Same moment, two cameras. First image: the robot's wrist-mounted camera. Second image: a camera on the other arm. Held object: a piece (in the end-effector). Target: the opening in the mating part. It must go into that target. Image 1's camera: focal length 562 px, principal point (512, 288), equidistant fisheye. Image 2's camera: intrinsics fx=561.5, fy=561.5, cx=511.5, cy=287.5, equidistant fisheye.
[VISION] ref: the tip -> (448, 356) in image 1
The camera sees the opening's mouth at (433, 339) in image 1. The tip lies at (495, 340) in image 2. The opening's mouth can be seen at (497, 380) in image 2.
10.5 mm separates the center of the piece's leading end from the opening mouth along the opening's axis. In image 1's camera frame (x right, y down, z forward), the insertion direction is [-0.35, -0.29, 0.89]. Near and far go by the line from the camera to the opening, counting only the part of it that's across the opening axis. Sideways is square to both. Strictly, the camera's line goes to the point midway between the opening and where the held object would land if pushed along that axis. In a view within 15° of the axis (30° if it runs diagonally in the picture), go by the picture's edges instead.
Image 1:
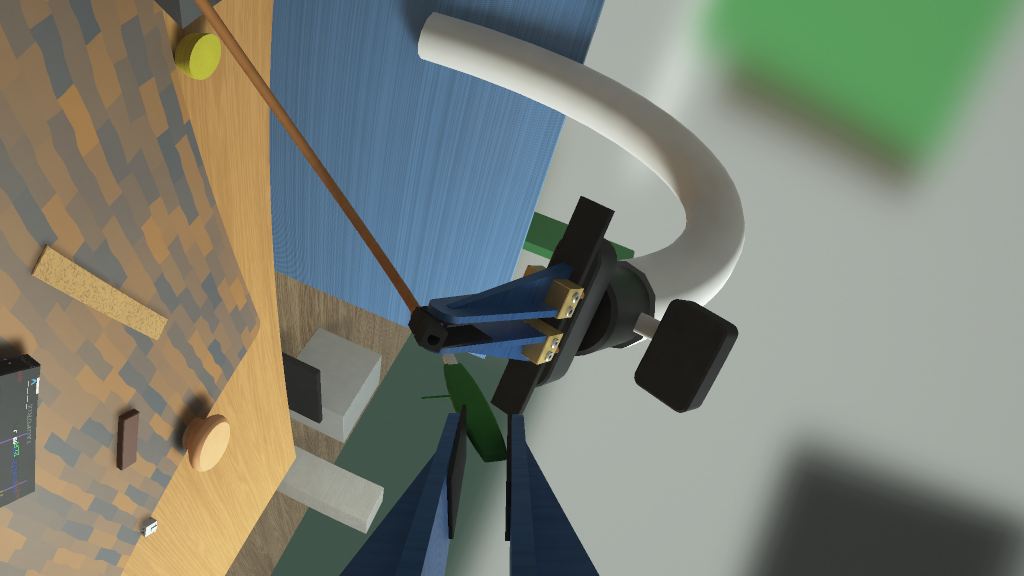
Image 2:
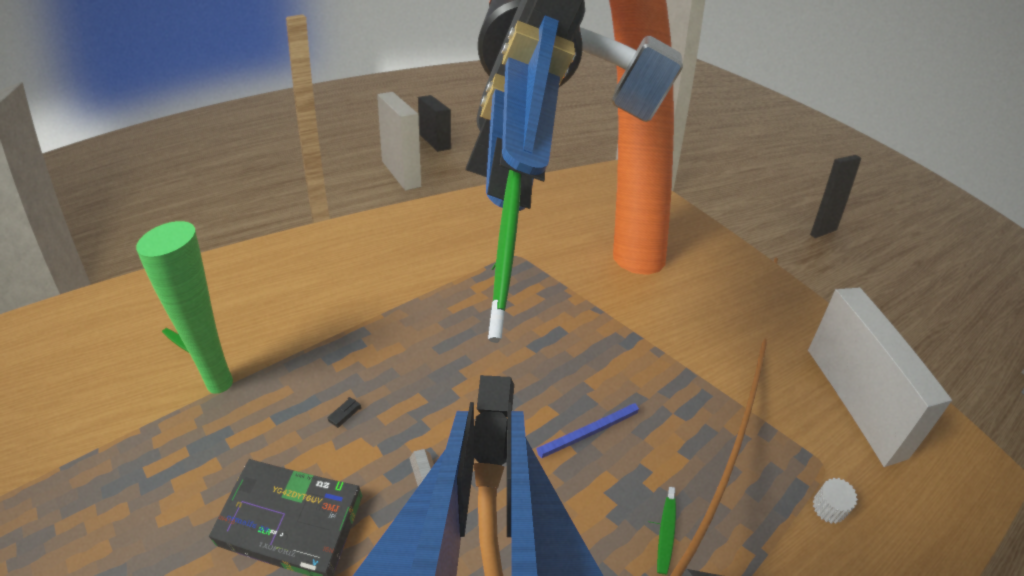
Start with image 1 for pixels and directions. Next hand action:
Tilt the piece's tail end 3° right and 3° away from the camera, pivoting on its tip. Turn it 26° clockwise, as seen from its tail end. Shift the piece 1.3 mm left and 3.7 mm toward the camera. Then slide it straight in.
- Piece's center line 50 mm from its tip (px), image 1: (480, 425)
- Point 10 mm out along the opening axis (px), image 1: (440, 350)
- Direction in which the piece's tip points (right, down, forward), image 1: [-0.28, -0.27, 0.92]
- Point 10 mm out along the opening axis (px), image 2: (501, 346)
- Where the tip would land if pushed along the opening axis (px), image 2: (491, 376)
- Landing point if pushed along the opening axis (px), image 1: (441, 345)
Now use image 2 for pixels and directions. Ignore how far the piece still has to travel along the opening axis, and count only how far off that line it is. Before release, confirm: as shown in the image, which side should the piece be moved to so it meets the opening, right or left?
Right
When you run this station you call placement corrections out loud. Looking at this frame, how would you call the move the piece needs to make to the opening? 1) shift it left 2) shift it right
2
